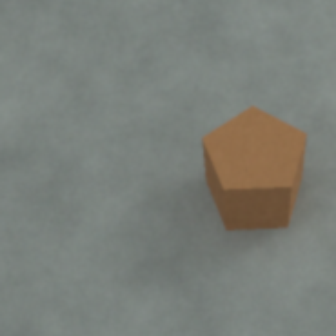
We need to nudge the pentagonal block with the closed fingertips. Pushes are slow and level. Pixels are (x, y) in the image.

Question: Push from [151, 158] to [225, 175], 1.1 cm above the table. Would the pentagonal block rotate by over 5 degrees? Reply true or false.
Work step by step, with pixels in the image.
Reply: In the image, it goes mostly right.
The center of mass is at [255, 172]. Projected to the push's height, it's at [255, 182].
The push's line passes through the center of mass.
Pushing right, through the center of mass, slides it with almost no turn.
Answer: false
